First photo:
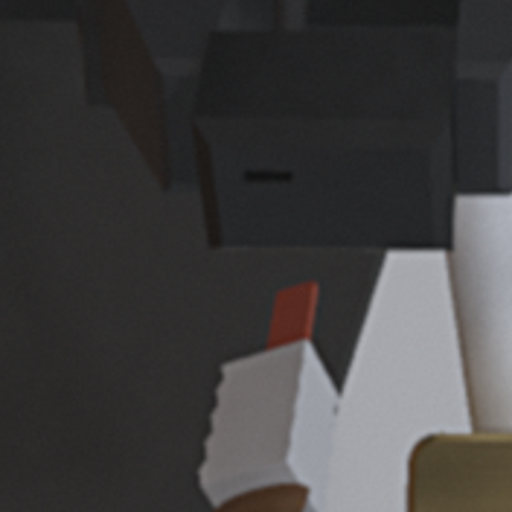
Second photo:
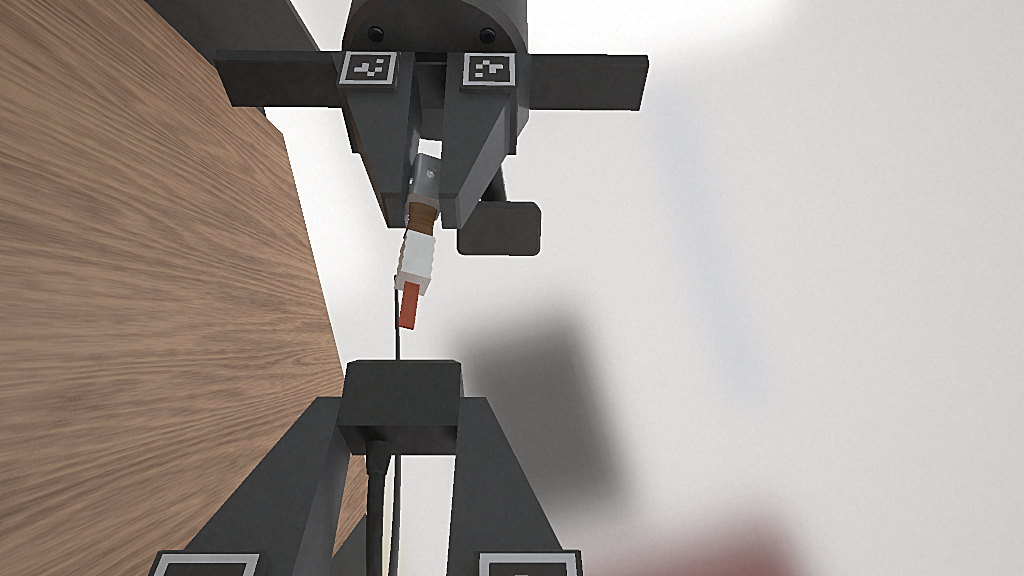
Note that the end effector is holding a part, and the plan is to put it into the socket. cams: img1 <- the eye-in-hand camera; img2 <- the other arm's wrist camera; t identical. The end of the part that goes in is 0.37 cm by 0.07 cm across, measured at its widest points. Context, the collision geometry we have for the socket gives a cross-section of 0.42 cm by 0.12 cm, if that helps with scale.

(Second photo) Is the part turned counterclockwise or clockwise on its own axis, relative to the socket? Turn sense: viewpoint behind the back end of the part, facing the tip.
Counterclockwise
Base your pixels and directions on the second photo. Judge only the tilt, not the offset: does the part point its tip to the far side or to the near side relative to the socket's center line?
Near side
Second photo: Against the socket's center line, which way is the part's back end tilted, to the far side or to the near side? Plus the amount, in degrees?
7 deg to the far side
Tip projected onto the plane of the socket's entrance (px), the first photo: (309, 210)
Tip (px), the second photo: (405, 327)
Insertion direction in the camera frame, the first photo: [-0.01, -0.66, 0.75]
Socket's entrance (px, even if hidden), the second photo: (387, 378)
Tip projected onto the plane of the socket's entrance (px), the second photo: (401, 370)
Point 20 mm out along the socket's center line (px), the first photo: (242, 324)
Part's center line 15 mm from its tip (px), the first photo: (280, 391)
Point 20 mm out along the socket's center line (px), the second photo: (396, 304)
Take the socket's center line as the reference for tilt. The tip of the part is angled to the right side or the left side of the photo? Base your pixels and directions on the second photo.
It is angled to the left side.
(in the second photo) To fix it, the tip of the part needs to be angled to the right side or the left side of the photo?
It needs to be angled to the right side.
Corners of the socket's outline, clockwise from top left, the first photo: (244, 172), (289, 172), (290, 183), (245, 182)
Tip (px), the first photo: (297, 289)
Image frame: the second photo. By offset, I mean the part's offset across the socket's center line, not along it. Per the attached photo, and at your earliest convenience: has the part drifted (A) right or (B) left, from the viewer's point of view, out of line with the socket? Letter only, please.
A
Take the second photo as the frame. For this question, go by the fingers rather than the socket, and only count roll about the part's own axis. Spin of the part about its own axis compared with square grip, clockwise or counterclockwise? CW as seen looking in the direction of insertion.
Counterclockwise
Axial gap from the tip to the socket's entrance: 1.11 cm
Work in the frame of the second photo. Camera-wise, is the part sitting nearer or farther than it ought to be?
nearer
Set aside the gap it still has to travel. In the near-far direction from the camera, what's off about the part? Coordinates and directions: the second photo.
It's too near the camera.
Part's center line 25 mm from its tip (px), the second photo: (416, 252)
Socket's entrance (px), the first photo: (267, 177)
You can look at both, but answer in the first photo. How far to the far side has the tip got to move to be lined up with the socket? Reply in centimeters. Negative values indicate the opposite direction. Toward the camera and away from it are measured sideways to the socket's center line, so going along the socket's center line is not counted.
-0.32
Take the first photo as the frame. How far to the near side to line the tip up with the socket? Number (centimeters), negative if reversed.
0.32
